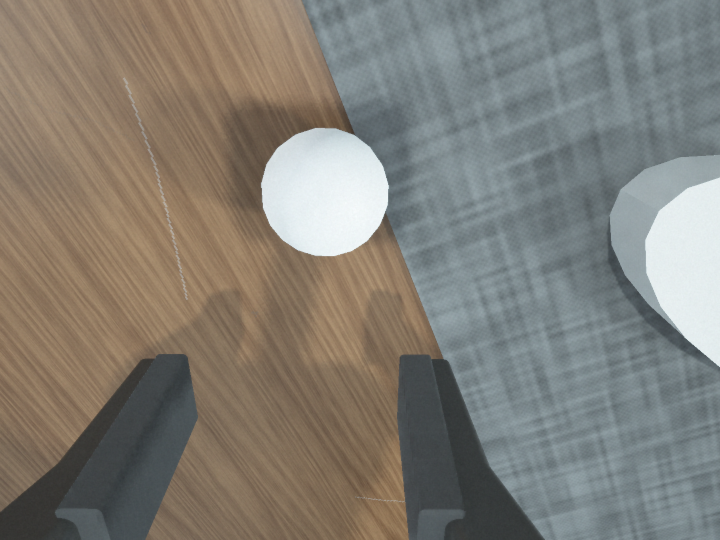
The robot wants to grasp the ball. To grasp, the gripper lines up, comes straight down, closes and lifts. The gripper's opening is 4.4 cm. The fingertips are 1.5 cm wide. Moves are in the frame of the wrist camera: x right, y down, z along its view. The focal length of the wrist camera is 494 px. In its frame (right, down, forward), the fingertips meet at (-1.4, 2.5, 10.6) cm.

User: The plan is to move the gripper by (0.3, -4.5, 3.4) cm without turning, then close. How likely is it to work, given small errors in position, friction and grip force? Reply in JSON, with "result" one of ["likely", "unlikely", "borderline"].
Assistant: {"result": "likely"}
